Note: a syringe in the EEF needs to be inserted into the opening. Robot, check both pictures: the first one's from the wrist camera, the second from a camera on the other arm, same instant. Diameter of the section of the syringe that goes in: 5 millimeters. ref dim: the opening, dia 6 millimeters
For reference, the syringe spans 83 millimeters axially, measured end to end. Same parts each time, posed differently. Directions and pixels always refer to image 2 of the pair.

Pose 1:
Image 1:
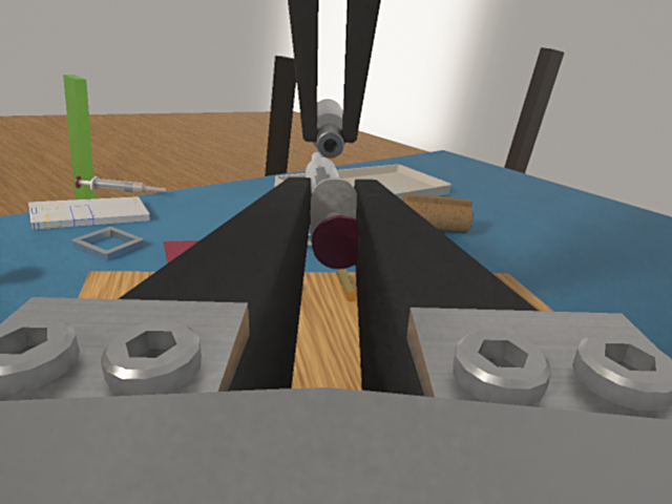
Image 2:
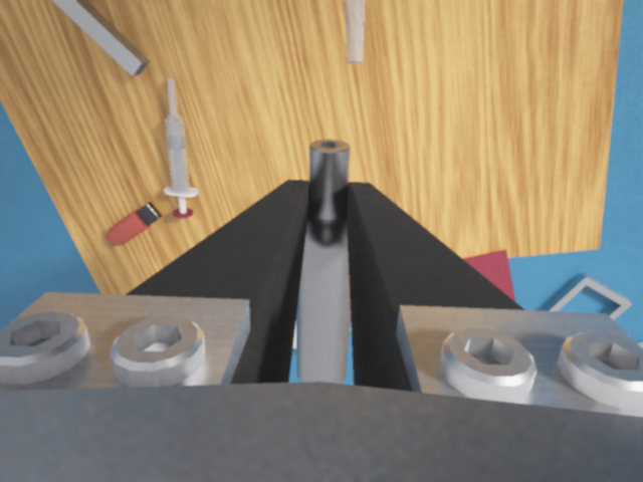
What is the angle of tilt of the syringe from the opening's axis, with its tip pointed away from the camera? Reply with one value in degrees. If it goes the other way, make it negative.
+0.3
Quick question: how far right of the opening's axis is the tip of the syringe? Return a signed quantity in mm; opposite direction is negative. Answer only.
+5.6
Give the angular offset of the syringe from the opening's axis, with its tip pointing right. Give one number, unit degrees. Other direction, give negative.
+4.0
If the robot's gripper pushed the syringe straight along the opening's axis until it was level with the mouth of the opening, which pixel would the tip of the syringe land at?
(350, 145)
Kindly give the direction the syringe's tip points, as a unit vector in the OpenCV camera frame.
[0.04, 0.87, 0.50]
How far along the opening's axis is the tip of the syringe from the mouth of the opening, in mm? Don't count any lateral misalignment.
21.6 mm

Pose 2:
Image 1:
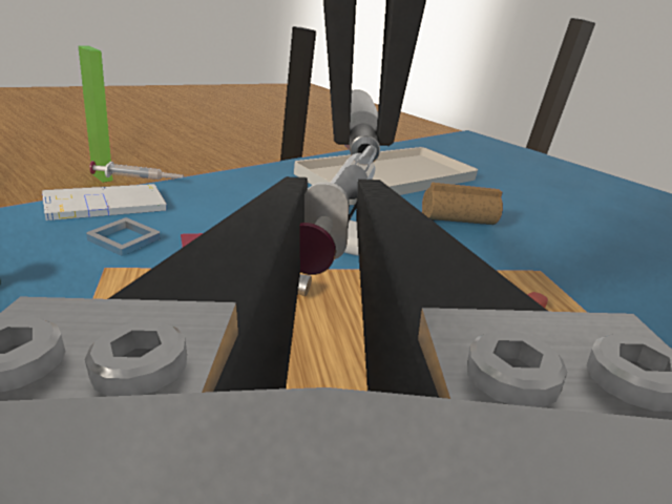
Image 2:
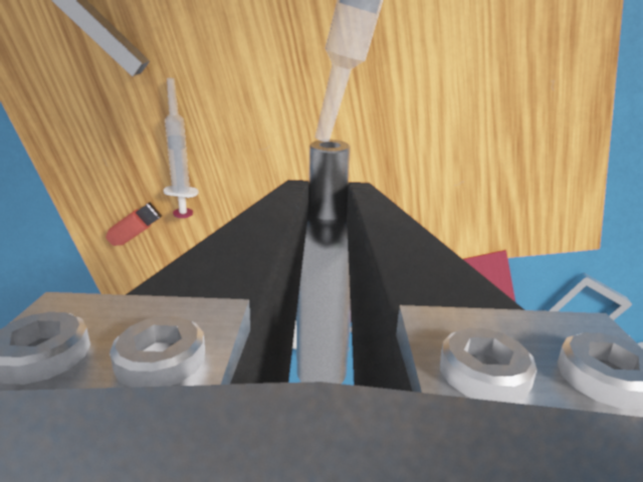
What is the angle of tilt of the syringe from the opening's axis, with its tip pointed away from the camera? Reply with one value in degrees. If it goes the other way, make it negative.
-0.5
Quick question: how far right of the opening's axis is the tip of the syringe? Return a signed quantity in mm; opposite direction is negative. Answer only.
-2.3
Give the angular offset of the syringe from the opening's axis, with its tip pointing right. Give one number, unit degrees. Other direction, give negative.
-13.6
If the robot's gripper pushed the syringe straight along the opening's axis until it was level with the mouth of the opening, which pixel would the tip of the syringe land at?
(321, 145)
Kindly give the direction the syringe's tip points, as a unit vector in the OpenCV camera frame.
[-0.26, 0.84, 0.48]
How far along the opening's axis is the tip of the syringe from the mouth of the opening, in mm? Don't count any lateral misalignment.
1.8 mm
